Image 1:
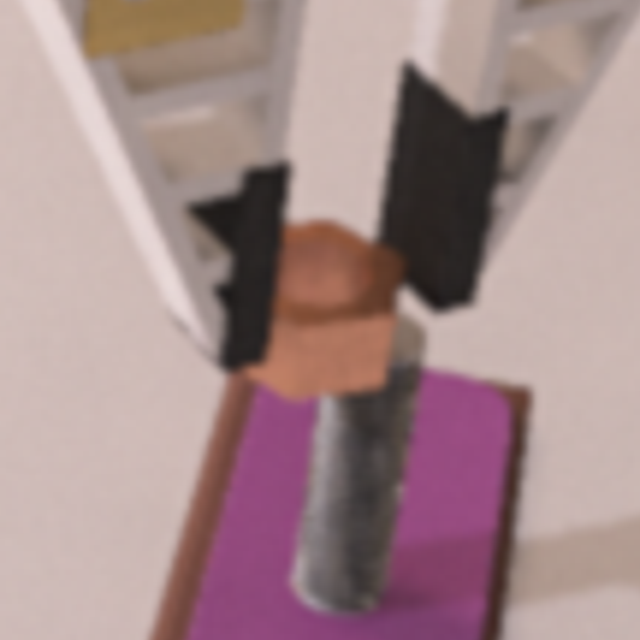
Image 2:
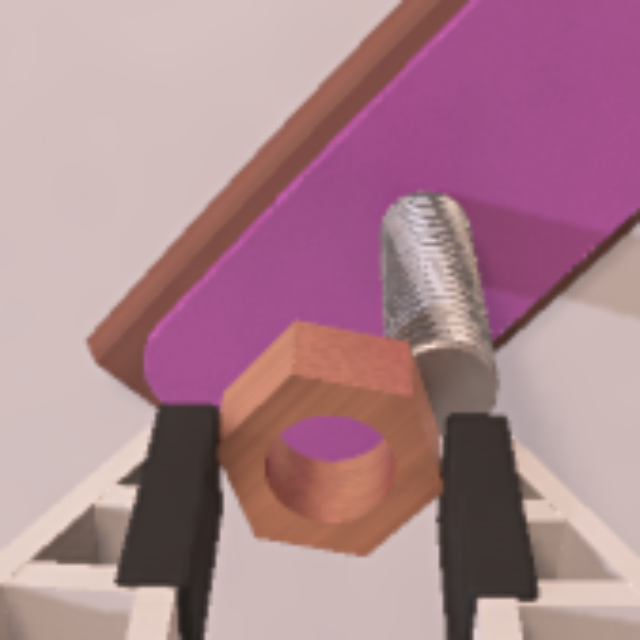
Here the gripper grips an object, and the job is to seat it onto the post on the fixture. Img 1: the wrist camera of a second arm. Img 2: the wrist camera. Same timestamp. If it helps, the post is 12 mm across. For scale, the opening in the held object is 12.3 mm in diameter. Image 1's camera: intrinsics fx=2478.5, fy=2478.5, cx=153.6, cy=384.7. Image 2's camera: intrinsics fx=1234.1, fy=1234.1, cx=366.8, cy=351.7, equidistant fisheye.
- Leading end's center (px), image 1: (305, 344)
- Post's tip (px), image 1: (379, 332)
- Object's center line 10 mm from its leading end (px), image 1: (315, 273)
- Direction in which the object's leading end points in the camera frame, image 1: [-0.08, 0.79, 0.61]
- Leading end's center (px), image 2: (332, 411)
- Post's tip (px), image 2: (443, 392)
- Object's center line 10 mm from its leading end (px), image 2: (330, 469)
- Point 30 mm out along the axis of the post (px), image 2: (463, 585)
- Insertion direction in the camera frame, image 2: [0.00, -0.50, 0.87]
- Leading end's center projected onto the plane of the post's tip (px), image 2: (332, 398)
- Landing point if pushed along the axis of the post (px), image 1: (303, 360)
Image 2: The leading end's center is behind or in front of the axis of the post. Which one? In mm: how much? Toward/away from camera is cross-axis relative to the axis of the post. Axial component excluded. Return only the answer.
0.2 mm behind
